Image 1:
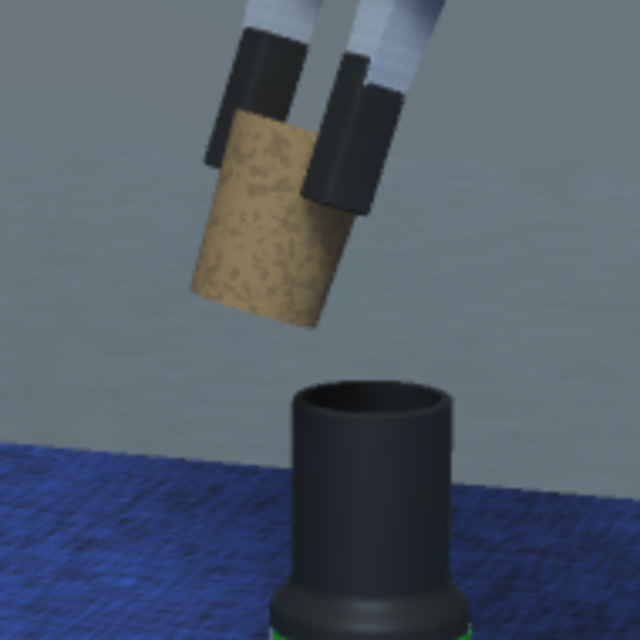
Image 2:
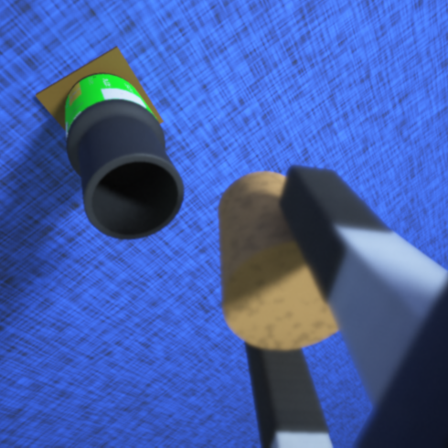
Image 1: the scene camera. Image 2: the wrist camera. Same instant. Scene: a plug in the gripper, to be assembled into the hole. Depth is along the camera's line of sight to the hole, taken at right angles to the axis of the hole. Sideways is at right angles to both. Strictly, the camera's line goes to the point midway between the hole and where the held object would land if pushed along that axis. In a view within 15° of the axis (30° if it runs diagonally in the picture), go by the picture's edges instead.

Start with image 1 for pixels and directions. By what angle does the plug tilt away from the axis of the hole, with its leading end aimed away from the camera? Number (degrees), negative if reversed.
-8

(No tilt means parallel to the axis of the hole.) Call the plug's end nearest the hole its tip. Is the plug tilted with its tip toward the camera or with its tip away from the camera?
It's tilted 8° with its tip toward the camera.

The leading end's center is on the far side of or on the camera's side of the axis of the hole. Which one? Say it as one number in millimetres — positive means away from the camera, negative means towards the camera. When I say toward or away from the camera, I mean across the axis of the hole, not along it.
-19.3

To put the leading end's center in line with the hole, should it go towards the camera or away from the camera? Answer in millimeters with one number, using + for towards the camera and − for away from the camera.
-19.3

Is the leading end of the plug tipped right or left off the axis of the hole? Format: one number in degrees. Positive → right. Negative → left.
-17

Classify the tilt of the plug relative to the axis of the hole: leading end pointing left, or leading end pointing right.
Left
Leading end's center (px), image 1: [252, 309]
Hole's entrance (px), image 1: [372, 397]
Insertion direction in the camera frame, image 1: [0.01, 0.97, 0.24]
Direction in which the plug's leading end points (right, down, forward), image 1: [-0.29, 0.95, 0.12]
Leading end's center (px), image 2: [260, 210]
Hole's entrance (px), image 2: [137, 199]
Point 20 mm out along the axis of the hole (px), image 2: [152, 244]
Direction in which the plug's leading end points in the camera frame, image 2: [-0.07, -0.41, 0.91]
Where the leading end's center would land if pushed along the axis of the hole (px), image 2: [230, 176]
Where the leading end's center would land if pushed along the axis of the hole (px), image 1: [252, 423]
